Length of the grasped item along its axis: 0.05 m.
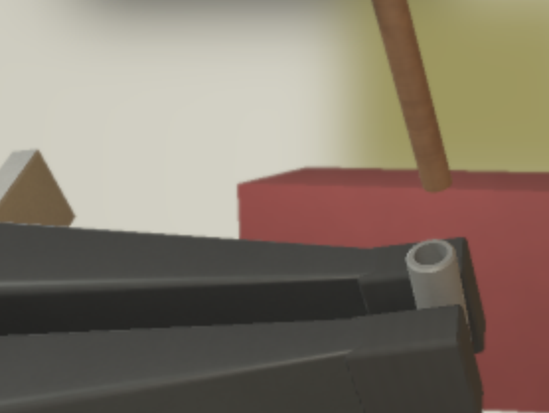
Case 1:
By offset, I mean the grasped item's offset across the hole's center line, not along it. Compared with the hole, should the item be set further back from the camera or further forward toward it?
Further forward
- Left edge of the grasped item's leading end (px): [422, 186]
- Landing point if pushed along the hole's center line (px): [443, 214]
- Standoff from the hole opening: 6 mm
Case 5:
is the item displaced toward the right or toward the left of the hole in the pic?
toward the right
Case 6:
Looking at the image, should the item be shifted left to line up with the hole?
Yes
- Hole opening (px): [430, 253]
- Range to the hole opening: 14.3 cm
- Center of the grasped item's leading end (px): [437, 183]
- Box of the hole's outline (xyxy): [413, 242, 447, 265]
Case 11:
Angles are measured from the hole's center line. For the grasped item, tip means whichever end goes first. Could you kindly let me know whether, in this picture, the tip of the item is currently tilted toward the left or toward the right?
The tip is tilted toward the right.
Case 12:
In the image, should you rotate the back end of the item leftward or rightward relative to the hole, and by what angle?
Rightward, 3°
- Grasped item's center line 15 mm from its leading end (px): [415, 101]
